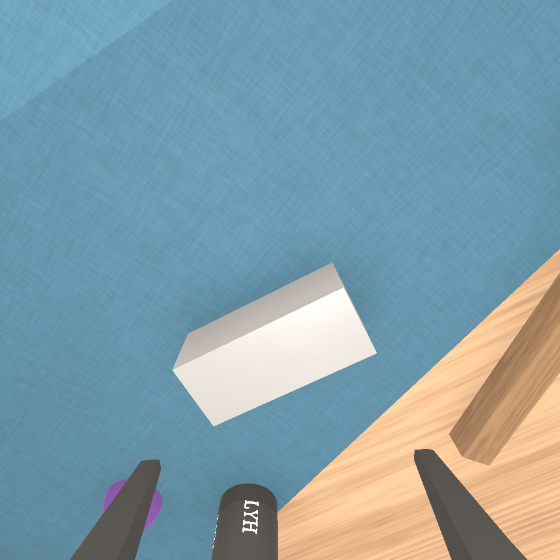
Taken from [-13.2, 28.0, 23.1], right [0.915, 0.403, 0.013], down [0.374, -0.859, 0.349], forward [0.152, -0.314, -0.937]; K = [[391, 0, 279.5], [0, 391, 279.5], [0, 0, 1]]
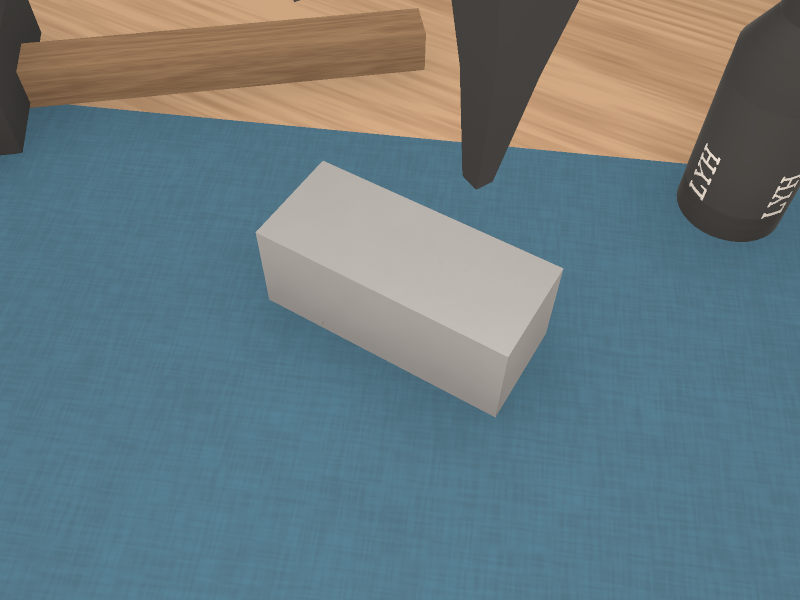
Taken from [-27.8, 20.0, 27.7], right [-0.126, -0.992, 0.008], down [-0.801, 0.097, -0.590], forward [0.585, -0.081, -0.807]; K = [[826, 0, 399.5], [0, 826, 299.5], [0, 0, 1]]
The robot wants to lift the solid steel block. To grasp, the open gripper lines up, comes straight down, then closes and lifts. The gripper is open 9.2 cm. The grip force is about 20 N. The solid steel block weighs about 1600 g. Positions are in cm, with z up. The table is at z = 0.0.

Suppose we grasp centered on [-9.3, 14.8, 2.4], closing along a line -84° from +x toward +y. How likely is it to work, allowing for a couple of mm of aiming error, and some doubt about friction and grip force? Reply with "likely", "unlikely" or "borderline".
unlikely
